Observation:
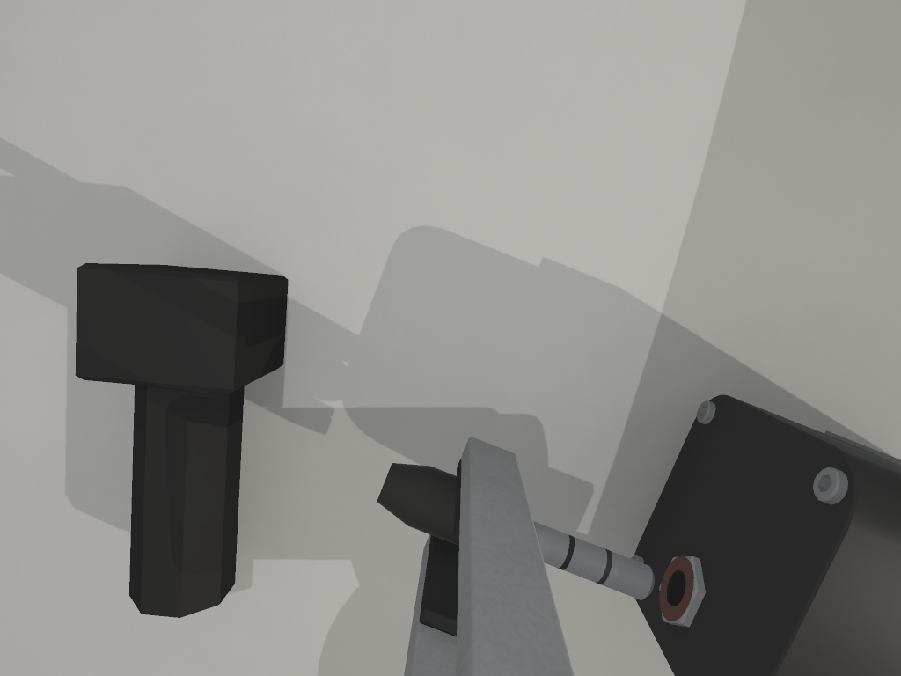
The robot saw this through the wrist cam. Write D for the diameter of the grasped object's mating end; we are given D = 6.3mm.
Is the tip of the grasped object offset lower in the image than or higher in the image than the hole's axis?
lower
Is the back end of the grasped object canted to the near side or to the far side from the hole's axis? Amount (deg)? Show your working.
If it were straight, the grasped object would be seen about 65° from end-on
It's seen about 65° from end-on
Its back end leans 65 - 65 = 0°
Final answer: 0 deg
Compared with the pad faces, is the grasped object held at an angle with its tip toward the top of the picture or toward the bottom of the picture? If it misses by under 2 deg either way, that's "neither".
neither
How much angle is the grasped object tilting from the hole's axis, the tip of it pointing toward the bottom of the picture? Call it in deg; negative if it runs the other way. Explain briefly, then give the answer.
Tip at [648, 584]
50 mm back along its center line: [401, 488]
If it were straight, that would be at [401, 488]
The difference has a component of 0.0 px toward the top of the picture
At about 5.57 px/mm, that's 0.0 / 5.57 = 0.0 mm
Its back end leans asin(0.0 / 50) = 0° that way
Final answer: 0
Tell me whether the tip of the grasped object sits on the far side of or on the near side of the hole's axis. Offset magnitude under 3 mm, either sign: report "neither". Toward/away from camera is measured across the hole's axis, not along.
near side
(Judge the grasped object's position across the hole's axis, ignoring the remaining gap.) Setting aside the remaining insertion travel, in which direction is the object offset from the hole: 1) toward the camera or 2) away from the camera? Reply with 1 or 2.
1
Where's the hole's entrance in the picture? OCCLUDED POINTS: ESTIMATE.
[676, 588]
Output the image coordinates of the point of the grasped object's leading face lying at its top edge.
[651, 572]
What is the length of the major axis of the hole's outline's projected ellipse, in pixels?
37
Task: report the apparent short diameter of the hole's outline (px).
18
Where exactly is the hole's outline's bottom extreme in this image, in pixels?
[671, 606]
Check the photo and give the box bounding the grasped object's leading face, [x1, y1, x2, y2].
[642, 572, 654, 596]
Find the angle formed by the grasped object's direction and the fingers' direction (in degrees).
90
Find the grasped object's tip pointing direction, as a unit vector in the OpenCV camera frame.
[0.93, 0.37, 0.02]
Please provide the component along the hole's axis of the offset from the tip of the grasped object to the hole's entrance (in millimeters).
7.3
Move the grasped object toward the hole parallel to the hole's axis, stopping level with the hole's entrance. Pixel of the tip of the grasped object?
[684, 598]
